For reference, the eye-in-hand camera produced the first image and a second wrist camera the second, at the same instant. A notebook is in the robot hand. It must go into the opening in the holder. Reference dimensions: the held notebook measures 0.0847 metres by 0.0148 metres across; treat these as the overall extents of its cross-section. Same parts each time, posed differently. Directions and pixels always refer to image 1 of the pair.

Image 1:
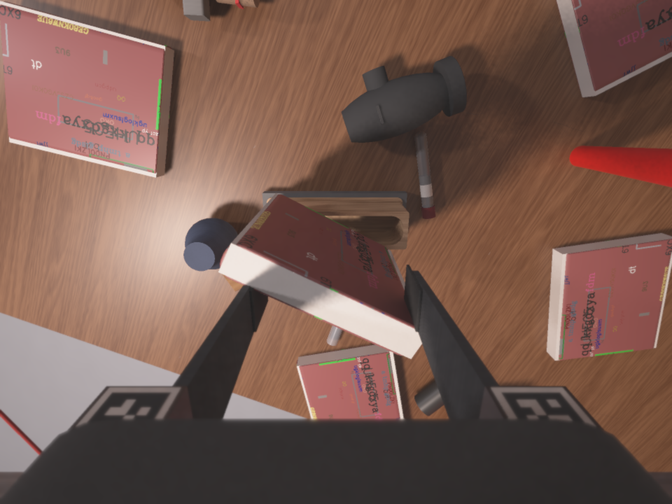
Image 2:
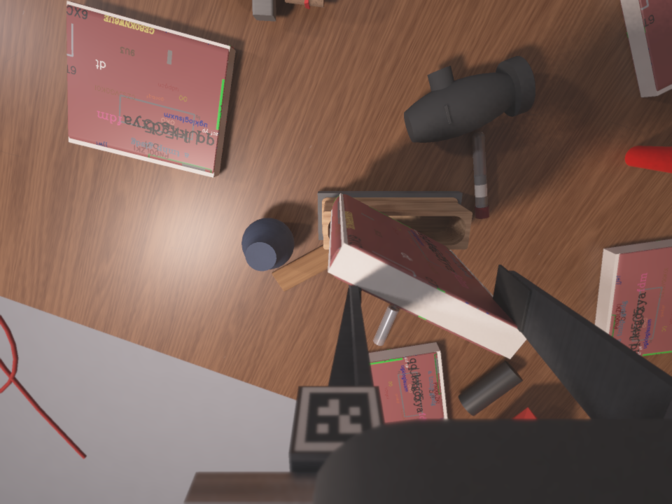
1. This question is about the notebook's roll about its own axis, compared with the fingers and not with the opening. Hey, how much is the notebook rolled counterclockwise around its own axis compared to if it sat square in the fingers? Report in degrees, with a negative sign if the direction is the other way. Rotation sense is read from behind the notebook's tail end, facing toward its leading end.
-27
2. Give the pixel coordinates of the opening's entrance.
[334, 230]
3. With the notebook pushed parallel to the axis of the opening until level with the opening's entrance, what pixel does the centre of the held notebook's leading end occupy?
[329, 230]

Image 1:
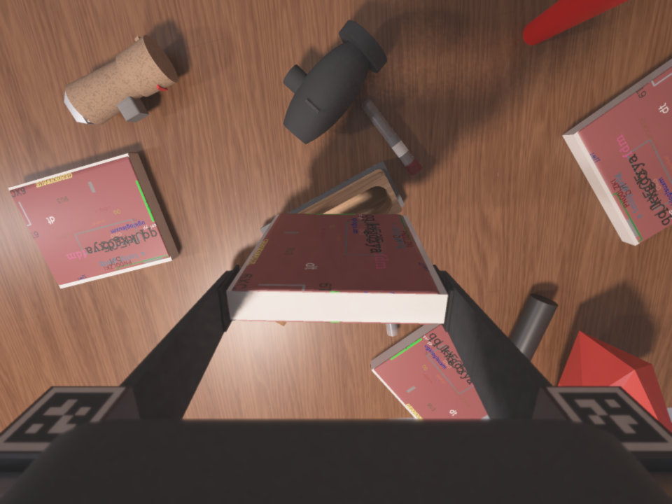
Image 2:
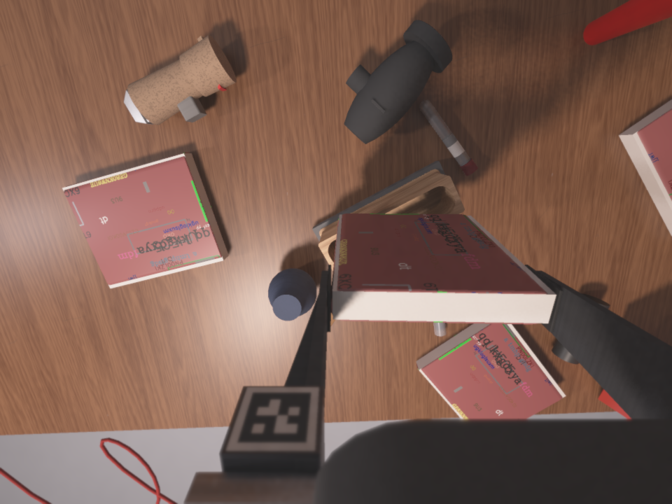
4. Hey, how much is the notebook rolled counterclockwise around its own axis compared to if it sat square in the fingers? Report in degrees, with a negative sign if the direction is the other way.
0
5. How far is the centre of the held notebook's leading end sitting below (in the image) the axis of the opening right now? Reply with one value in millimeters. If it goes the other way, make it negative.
-3.0
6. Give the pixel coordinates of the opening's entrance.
[328, 227]
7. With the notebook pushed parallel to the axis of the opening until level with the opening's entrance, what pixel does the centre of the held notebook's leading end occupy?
[340, 223]

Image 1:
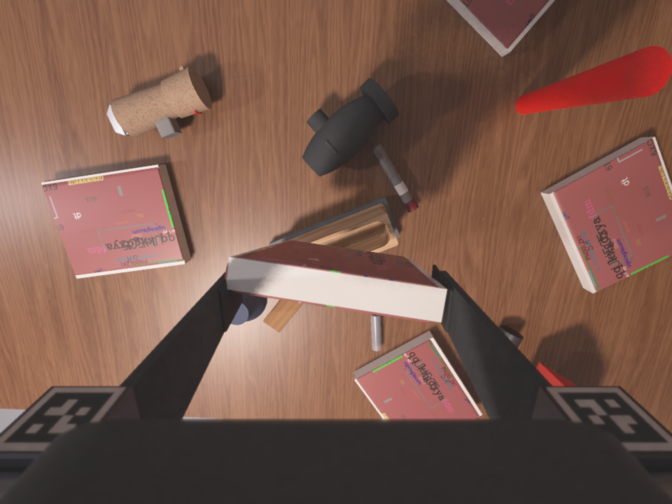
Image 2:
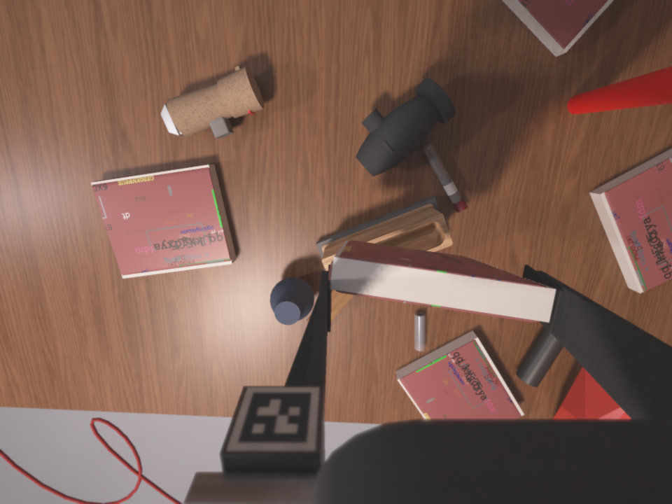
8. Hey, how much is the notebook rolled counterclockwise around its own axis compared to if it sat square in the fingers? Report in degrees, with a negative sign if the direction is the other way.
-8
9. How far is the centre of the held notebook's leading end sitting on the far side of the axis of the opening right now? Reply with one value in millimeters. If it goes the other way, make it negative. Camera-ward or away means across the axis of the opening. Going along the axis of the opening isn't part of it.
-4.5
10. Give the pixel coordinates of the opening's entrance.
[332, 252]
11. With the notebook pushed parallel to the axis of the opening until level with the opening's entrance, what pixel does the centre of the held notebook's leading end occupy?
[345, 247]

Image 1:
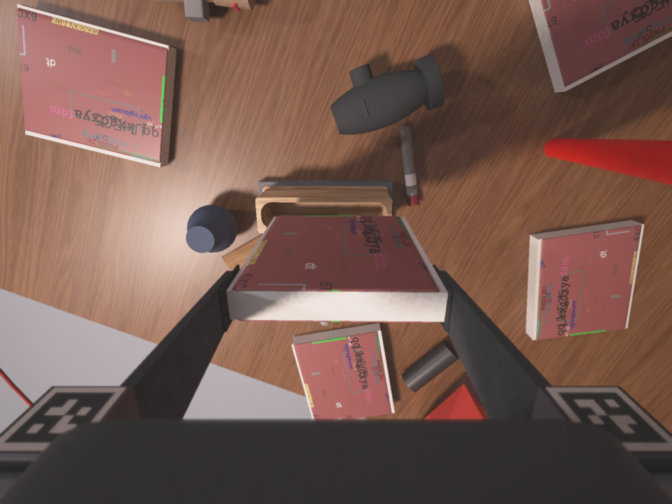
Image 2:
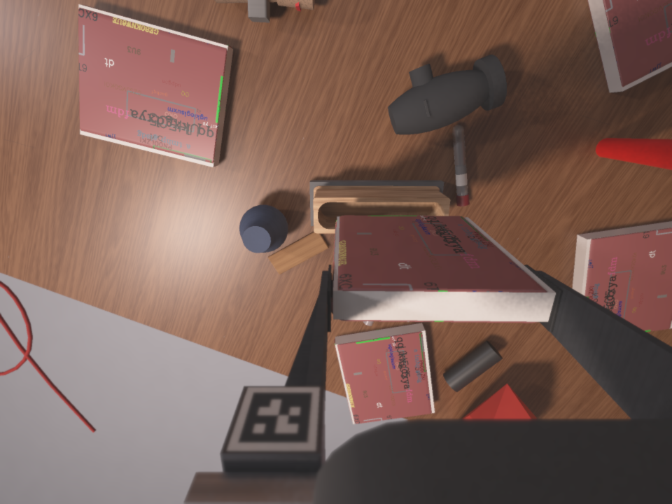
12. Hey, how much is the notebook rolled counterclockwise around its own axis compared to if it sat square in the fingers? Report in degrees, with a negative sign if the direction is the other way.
0
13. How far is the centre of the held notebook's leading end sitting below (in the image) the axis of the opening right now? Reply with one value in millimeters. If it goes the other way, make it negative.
+0.8
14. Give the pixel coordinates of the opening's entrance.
[323, 215]
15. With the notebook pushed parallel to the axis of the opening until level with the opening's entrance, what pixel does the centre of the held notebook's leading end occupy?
[338, 217]

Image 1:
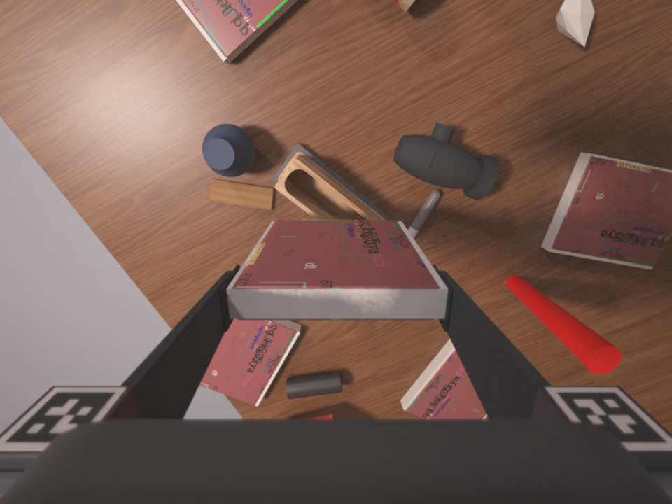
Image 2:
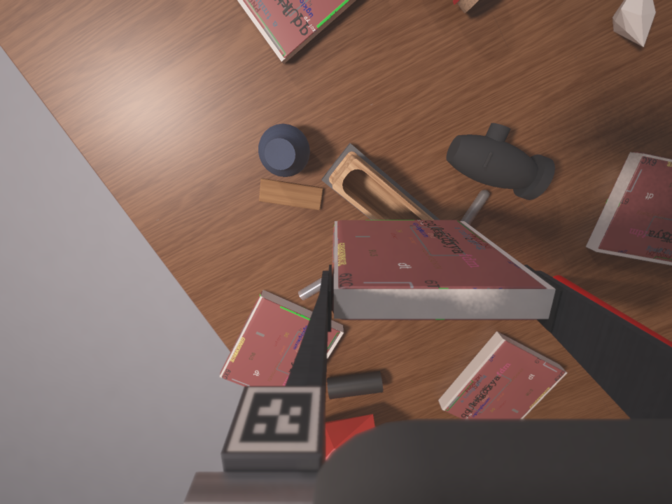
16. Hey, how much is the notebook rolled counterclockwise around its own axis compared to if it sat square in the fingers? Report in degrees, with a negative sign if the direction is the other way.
0
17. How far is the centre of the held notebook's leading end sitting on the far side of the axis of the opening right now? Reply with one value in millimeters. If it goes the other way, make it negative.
+3.0
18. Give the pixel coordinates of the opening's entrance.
[338, 214]
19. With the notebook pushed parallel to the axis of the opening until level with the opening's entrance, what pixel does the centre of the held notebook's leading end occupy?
[334, 218]

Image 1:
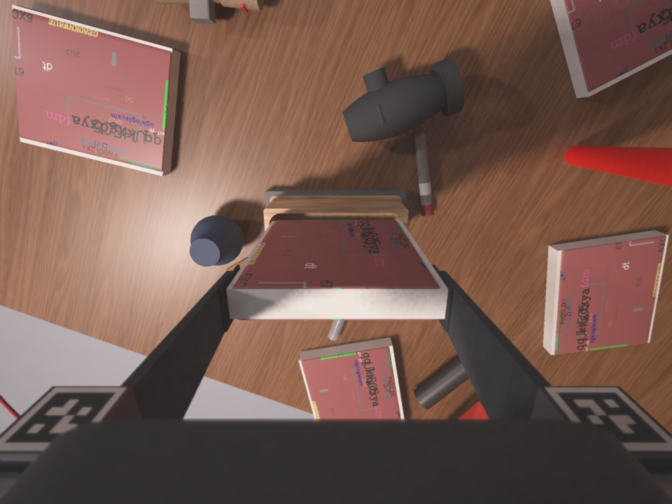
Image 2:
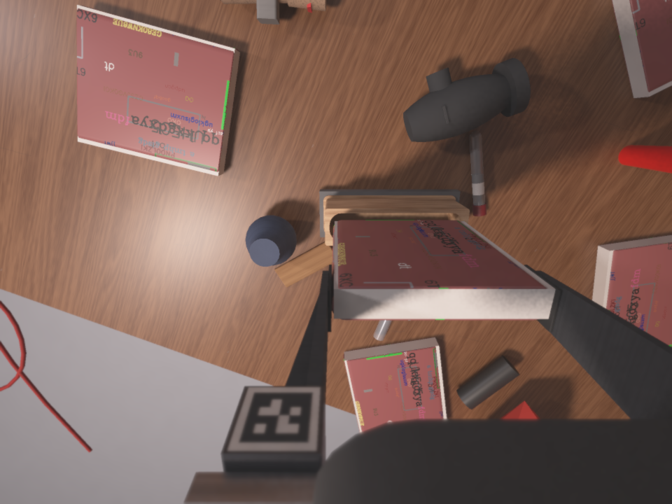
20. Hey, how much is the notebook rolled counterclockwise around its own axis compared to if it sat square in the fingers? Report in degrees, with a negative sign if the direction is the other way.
0
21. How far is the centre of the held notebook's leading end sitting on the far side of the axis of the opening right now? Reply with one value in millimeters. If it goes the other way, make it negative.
0.0
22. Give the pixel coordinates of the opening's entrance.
[335, 227]
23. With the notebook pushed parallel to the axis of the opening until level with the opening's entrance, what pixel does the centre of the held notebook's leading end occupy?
[335, 227]
